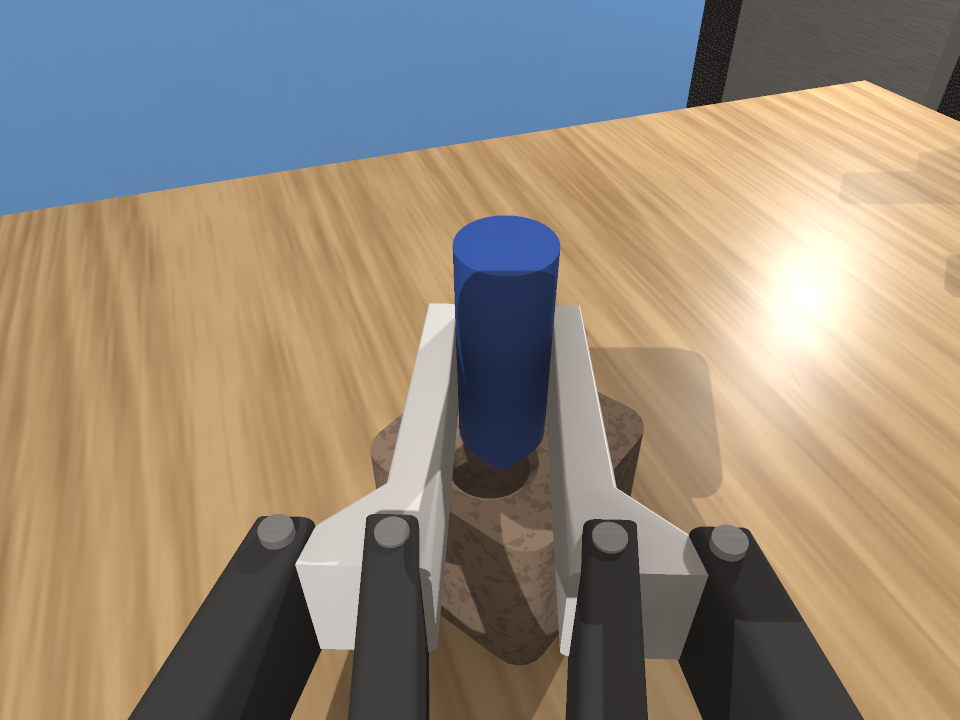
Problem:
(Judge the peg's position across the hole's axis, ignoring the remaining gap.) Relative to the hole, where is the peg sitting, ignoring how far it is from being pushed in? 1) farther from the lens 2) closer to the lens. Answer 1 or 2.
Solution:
2
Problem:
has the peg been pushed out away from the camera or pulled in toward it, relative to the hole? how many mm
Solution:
pulled in toward the camera, 9.7 mm
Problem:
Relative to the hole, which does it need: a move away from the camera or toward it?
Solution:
away
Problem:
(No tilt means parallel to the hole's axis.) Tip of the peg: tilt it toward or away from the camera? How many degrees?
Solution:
Toward, 3°
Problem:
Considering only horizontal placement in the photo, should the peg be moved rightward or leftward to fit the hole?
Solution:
It should be moved leftward.
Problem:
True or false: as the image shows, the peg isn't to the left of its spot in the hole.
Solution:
True
